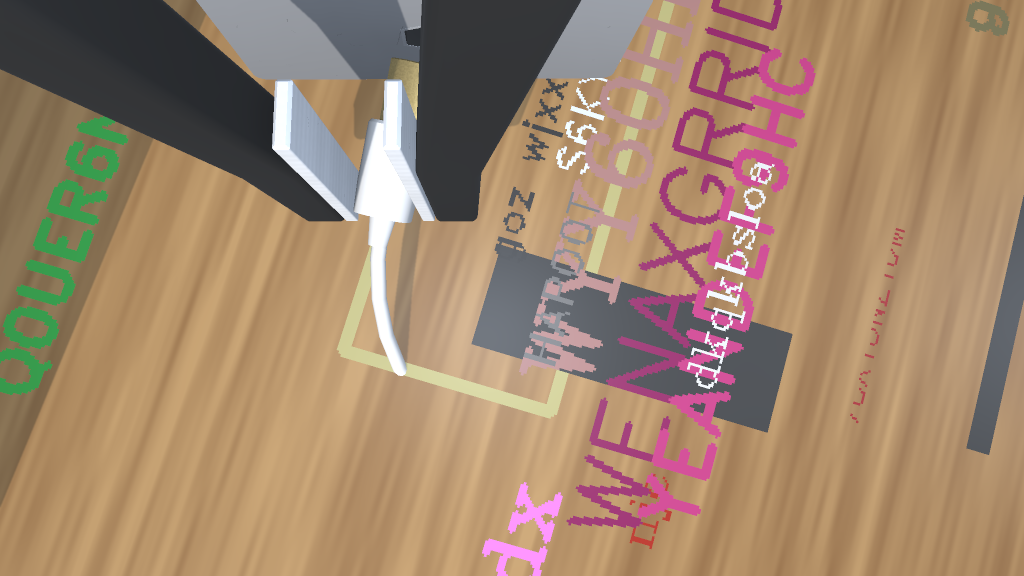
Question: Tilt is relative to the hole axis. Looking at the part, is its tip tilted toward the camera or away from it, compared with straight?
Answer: toward
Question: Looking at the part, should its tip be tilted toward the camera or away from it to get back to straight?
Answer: away
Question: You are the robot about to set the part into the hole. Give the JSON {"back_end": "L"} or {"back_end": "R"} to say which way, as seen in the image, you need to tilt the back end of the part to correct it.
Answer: {"back_end": "R"}
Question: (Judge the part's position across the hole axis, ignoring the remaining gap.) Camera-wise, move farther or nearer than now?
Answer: Nearer
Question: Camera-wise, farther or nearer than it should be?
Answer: Farther
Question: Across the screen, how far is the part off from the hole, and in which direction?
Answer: 2.8 mm to the left
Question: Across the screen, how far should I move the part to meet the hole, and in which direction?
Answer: 2.8 mm to the right
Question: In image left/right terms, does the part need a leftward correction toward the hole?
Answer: No
